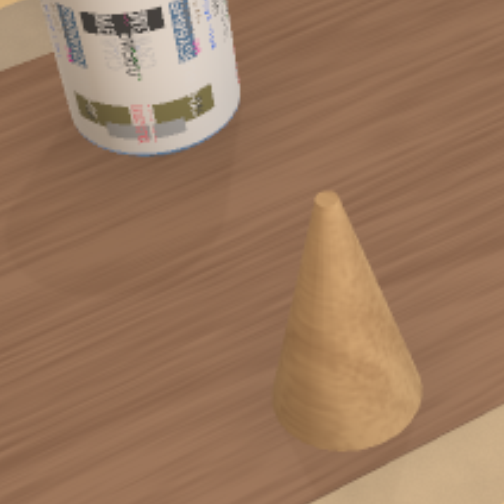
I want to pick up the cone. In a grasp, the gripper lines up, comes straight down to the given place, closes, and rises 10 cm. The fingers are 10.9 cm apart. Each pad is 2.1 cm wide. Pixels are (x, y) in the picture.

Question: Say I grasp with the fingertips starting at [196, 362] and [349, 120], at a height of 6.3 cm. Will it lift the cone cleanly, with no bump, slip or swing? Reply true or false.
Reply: false
